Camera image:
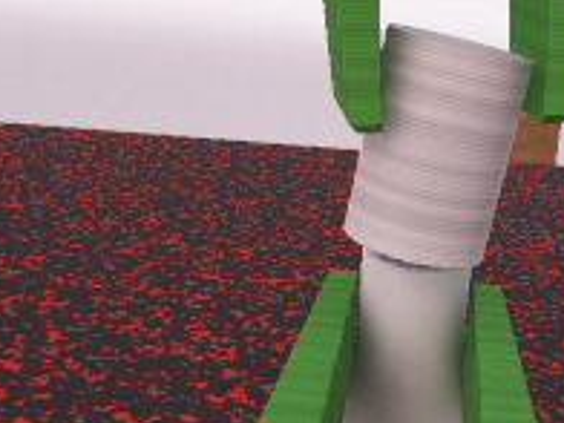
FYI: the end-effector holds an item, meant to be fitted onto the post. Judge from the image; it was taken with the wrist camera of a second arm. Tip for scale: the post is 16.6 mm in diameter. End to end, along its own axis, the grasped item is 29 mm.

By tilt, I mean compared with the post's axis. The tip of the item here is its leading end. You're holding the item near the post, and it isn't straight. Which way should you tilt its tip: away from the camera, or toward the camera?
away
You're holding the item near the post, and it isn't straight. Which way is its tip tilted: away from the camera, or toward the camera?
toward
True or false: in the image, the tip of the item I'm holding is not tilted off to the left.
False
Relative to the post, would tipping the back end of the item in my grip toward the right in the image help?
No
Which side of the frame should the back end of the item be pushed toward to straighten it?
Left
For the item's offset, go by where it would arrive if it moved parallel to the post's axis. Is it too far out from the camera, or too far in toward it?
Too far in toward the camera, 6.9 mm.
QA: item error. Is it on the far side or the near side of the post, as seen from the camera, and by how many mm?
Near side, 6.9 mm
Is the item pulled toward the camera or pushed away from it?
pulled
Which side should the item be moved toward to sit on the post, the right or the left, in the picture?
right
